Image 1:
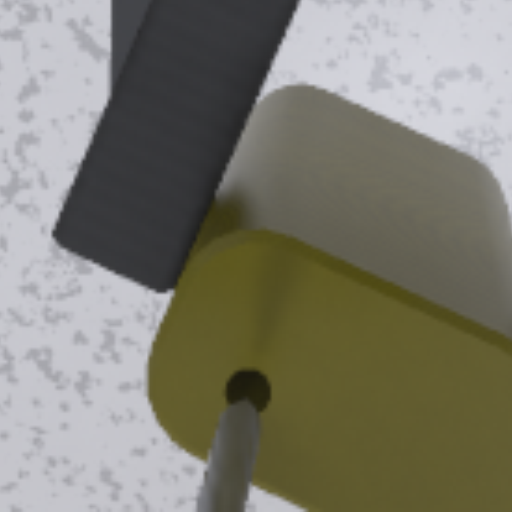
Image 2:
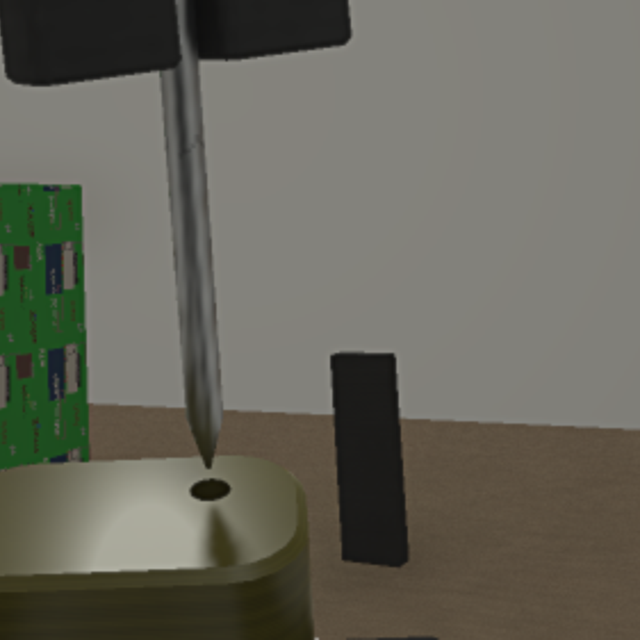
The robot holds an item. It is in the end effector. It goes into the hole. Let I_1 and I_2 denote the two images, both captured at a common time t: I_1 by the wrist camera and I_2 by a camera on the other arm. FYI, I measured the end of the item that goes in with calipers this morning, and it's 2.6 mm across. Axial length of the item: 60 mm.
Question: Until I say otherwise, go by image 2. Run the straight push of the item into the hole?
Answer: Yes. It's lined up and straight, so slide it straight in.

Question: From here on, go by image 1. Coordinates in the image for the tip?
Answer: (245, 402)

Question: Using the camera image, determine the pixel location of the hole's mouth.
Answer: (248, 392)

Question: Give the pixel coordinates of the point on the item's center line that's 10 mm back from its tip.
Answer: (230, 466)

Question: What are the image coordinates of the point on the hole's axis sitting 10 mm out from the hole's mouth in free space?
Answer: (233, 454)

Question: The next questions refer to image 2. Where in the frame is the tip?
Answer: (208, 467)

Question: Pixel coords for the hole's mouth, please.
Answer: (210, 489)

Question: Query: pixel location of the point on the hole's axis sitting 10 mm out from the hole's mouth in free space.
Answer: (200, 358)

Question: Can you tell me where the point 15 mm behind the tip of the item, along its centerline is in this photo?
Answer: (193, 266)

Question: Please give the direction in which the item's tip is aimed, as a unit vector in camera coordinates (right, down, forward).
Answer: [0.06, 0.98, 0.18]

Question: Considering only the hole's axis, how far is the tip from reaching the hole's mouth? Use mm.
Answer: 2 mm

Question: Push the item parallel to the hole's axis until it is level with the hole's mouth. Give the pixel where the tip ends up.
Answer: (210, 489)

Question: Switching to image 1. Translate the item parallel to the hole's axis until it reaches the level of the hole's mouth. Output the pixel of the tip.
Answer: (248, 392)
